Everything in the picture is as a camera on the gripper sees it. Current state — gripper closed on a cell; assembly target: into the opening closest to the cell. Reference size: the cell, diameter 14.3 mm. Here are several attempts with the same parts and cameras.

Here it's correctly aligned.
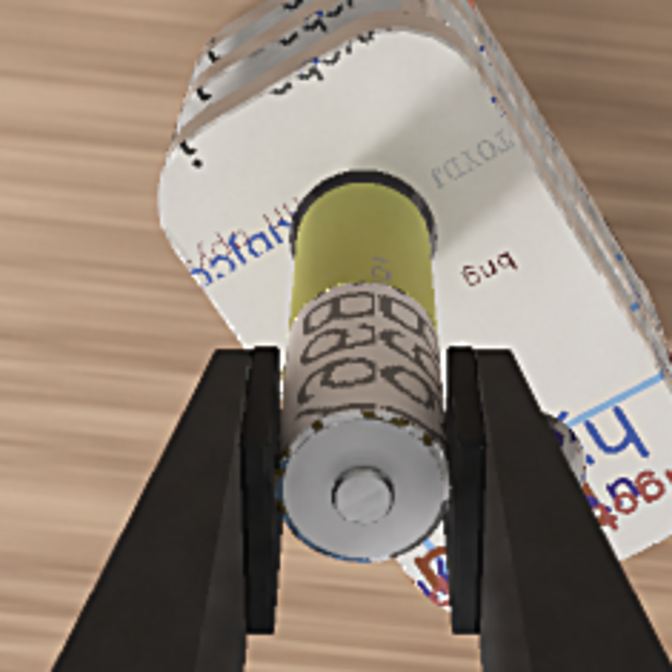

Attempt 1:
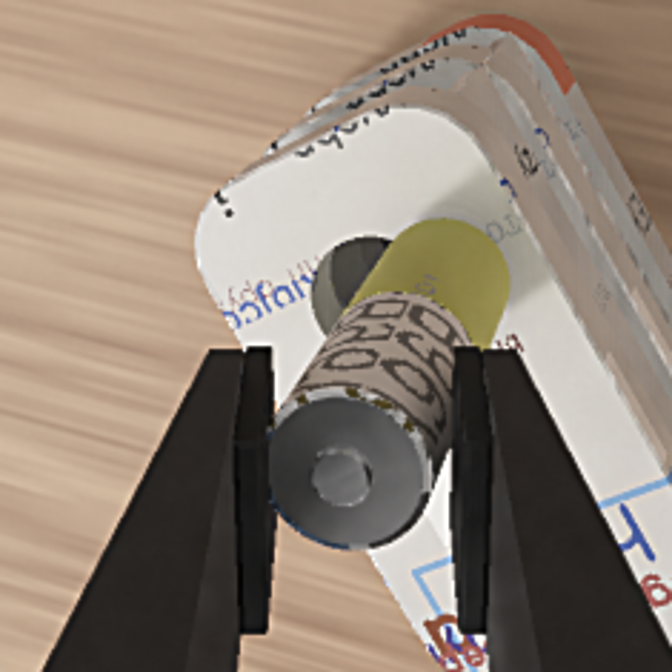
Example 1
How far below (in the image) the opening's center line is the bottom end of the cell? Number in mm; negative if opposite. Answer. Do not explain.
-4.8

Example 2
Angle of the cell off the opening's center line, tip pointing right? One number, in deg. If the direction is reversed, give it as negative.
-5

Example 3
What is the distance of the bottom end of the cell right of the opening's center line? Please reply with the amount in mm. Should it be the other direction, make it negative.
+8.3
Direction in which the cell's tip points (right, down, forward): [0.21, -0.28, 0.94]

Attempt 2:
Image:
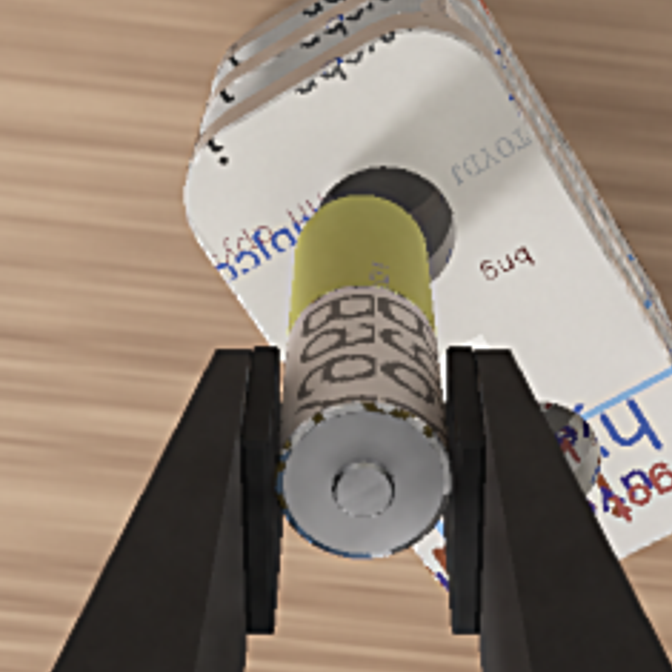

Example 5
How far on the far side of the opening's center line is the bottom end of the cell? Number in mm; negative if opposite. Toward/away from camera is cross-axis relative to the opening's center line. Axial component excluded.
+0.1

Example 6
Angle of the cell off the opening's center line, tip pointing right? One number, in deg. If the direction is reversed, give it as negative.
0

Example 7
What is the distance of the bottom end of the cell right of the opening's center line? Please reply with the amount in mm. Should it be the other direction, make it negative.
-2.6
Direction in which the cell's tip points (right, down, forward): [-0.01, -0.35, 0.94]

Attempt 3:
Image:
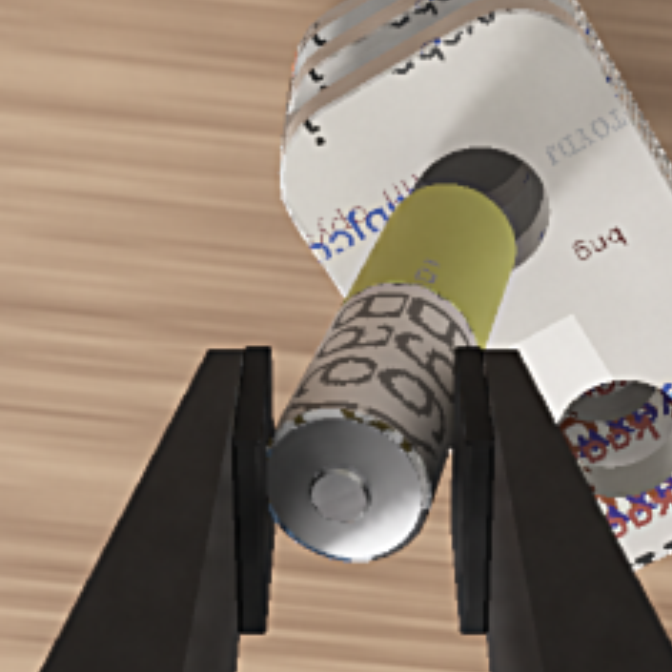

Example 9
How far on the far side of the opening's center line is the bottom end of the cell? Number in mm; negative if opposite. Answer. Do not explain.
-0.6

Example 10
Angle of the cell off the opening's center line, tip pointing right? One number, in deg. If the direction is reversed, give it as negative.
+13

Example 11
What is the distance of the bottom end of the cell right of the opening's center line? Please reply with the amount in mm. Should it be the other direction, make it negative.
-3.5
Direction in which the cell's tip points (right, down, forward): [0.22, -0.38, 0.90]

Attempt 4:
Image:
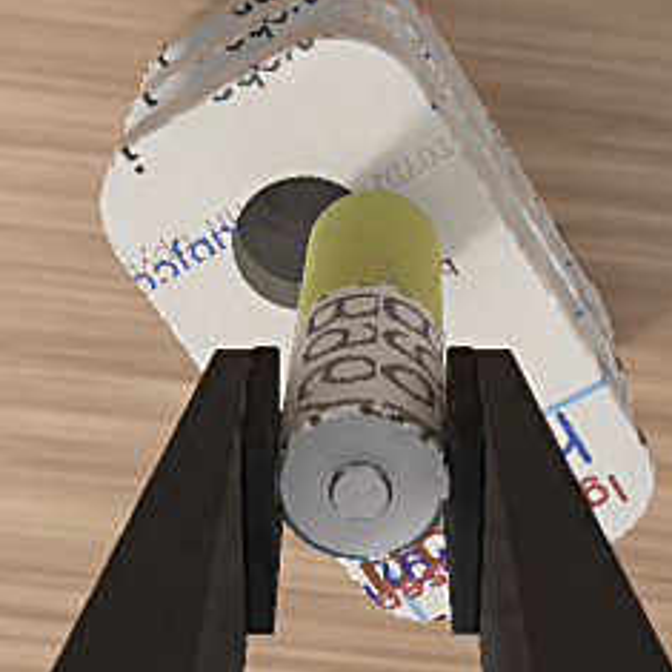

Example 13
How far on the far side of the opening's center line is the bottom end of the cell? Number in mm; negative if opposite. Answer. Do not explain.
-0.3

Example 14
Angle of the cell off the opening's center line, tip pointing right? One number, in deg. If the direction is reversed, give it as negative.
+2

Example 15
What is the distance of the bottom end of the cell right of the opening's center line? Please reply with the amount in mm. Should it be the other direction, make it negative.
+7.5
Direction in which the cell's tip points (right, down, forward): [0.03, -0.37, 0.93]

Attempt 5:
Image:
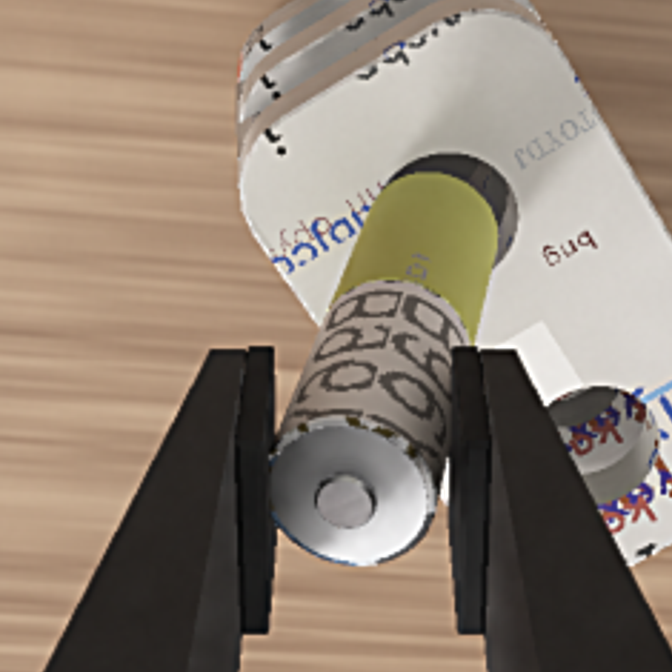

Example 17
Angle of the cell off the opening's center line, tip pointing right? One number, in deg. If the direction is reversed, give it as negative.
+14

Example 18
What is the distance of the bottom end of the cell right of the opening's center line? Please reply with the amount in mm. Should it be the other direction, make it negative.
-1.7
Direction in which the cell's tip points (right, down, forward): [0.17, -0.42, 0.89]

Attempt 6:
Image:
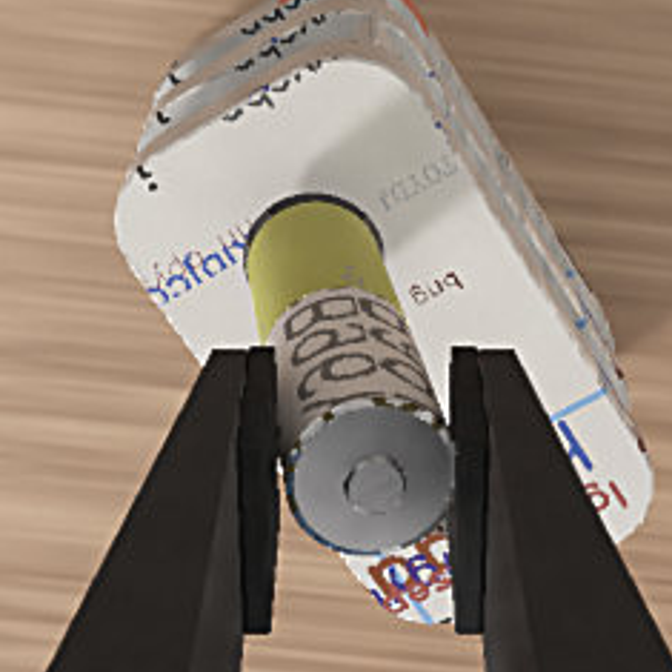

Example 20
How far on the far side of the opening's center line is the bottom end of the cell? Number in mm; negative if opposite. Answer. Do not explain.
-2.3

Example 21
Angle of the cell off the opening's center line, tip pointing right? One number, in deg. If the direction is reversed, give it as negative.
-7
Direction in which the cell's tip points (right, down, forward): [-0.13, -0.33, 0.94]
